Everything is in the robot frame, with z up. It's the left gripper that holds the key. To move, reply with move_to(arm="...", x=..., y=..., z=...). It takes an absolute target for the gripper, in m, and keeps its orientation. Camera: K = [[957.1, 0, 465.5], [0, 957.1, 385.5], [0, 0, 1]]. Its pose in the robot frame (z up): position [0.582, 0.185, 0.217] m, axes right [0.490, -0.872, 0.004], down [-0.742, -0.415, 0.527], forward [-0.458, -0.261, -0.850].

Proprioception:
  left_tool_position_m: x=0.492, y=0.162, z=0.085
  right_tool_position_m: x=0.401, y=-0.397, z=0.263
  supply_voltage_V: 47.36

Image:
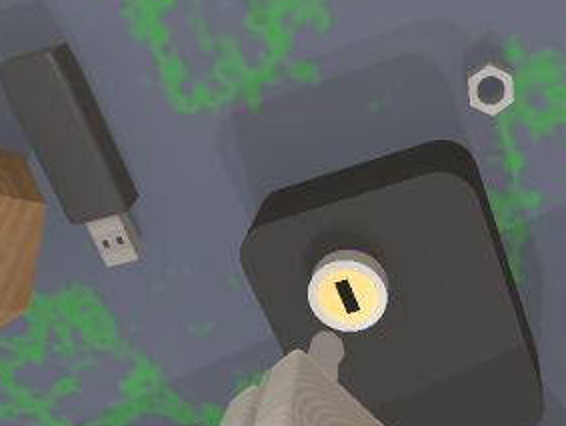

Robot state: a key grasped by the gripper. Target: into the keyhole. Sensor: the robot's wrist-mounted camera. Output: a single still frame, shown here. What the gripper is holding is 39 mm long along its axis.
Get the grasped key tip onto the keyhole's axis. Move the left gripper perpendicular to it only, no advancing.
move_to(arm="left", x=0.488, y=0.160, z=0.085)

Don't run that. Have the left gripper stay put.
move_to(arm="left", x=0.492, y=0.162, z=0.085)
